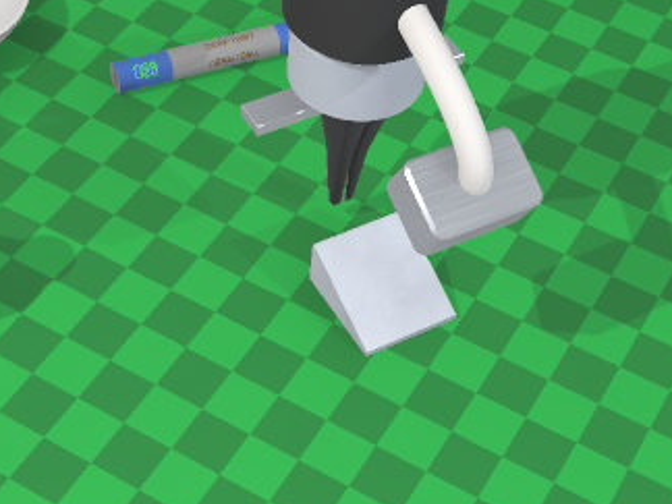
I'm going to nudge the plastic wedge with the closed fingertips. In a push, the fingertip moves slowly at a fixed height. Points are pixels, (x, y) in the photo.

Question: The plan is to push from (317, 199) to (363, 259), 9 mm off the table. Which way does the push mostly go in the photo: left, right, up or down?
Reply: down

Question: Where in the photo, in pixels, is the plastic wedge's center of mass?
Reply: (376, 276)

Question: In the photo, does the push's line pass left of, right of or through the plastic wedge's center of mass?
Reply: Through it

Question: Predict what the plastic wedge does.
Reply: It slides along with almost no turn.
